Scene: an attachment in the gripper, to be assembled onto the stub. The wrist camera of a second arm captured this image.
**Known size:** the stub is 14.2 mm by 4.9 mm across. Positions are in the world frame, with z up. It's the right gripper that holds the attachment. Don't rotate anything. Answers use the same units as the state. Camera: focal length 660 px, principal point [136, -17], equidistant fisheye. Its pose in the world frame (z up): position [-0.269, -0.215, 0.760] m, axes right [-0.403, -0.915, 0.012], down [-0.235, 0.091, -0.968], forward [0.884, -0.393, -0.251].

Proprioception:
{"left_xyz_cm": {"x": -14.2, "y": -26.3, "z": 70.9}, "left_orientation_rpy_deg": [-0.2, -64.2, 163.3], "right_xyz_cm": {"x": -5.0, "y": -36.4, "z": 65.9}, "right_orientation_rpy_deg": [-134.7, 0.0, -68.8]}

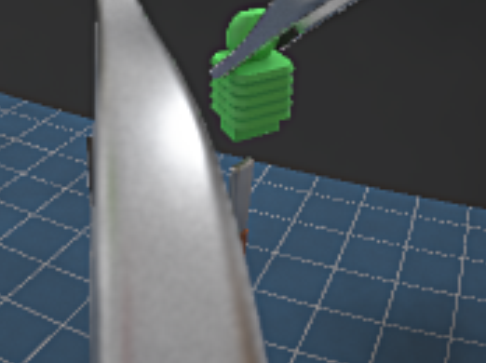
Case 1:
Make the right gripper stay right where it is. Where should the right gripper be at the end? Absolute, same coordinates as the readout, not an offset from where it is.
{"x": -5.0, "y": -36.4, "z": 65.9}
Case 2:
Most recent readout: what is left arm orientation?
[-0.2, -64.2, 163.3]
